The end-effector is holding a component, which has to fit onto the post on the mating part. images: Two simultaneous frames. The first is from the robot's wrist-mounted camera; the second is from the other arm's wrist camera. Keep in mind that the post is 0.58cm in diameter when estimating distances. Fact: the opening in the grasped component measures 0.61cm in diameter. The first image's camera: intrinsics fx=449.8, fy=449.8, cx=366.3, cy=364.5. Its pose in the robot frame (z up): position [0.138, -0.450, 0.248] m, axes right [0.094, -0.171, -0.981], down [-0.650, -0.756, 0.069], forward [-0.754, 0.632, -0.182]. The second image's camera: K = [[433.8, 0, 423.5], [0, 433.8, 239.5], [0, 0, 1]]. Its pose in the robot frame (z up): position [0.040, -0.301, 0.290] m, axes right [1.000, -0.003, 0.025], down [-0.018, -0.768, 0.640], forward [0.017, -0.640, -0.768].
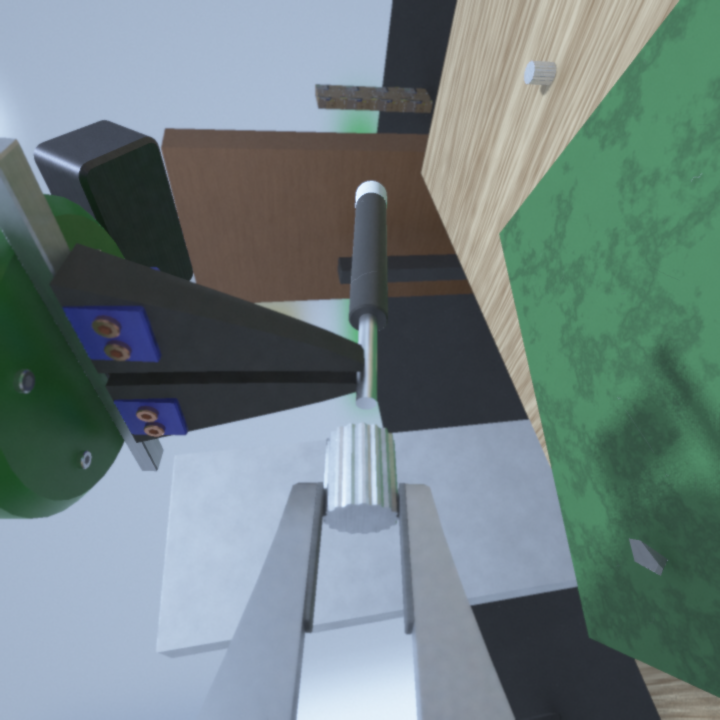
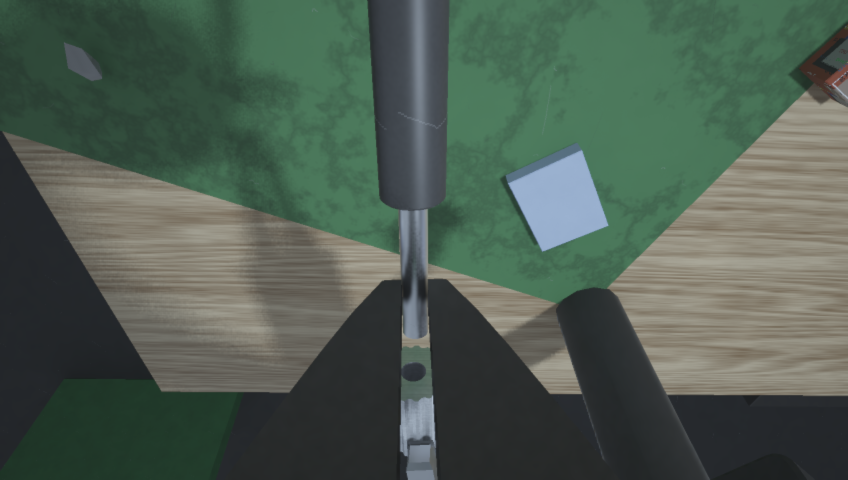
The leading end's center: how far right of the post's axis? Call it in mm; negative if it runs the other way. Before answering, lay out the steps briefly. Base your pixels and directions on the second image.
Leading end at (413, 371), post at (415, 330)
Gap along the axis ≈ 11.6 mm
Pushed straight on, it lands at (412, 333)
Its miss has a component of 3.1 px left
Scale that way ≈ 4.41 px/mm
Offset = 3.1 / 4.41 = 0.7 mm
Final answer: -0.7
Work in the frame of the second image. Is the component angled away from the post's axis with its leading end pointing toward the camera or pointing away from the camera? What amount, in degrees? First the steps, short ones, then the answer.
Leading end at (413, 371)
20 mm back along its center line: (415, 425)
If it were straight, that would be at (414, 427)
The difference has a component of 2.2 px away from the camera
At about 3.28 px/mm, that's 2.2 / 3.28 = 0.7 mm
Its tail end leans asin(0.7 / 20) = 2° that way, so its leading end points toward the camera
Final answer: 2° toward
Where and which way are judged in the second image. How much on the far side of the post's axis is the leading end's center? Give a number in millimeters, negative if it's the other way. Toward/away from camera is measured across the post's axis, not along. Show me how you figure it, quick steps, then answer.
The second image: leading end at (413, 371), post at (415, 330)
The first image: leading end at (360, 441), post at (366, 403)
Let g be the gap along the axis, d the offset away from the second image's camera, and s the offset to the right in the second image
s ≈ -0.7 mm
In the second image it looks 9.6 mm out along the axis: 0.76 g - 0.65 d = 9.6
In the first image it looks -1.2 mm across the axis (right is positive): 1.0 d + 0.09 s = -1.2
Solving: g = 11.7 mm, d = -1.1 mm
Final answer: -1.1
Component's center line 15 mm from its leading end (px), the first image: (360, 497)
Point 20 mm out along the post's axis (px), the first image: (364, 470)
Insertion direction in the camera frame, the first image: [0.02, -0.76, 0.65]
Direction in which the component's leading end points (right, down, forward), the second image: [-0.02, -0.86, -0.51]
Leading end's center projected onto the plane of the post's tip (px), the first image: (361, 404)
